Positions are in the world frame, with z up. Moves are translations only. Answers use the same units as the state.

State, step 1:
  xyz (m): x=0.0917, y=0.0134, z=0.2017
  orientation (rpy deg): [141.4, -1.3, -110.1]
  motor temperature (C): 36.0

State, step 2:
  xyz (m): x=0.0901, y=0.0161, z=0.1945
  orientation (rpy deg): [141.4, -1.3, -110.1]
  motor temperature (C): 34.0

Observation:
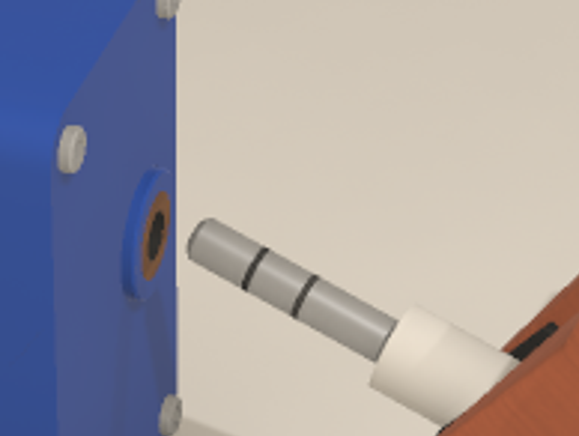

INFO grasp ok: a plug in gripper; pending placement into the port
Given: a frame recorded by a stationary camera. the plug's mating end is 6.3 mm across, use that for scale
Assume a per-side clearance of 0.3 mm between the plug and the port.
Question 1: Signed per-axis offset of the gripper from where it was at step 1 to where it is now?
x=-0.0016, y=0.0027, z=-0.0072
